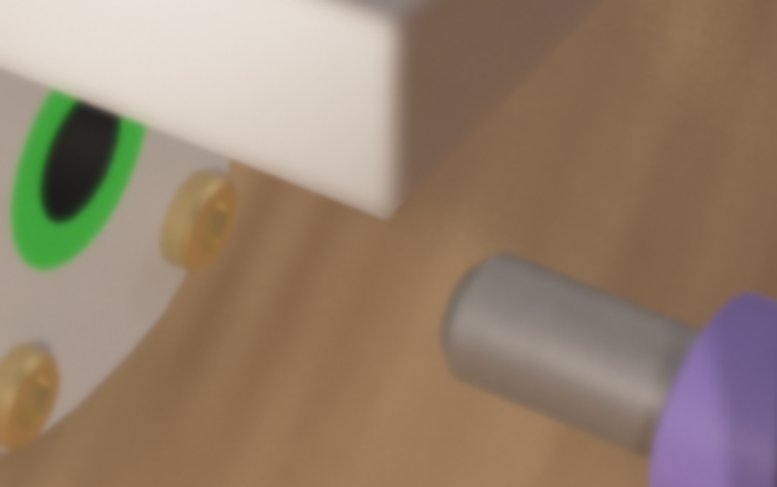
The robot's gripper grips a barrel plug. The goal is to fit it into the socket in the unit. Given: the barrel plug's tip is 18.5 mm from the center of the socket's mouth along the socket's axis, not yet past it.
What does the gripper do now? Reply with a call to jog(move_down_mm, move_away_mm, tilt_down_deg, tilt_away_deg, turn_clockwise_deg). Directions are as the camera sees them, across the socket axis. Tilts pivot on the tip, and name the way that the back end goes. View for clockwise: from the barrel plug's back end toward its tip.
jog(0.1, -0.1, 0, 0, 0)

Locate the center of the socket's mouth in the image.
(80, 154)

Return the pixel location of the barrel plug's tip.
(465, 309)

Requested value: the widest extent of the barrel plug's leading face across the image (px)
95 px

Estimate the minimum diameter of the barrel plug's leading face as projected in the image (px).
36 px

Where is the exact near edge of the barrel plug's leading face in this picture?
(447, 301)

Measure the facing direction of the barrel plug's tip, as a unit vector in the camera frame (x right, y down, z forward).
[-0.81, -0.31, 0.50]

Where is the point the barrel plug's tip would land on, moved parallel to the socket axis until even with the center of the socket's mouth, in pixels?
(82, 152)
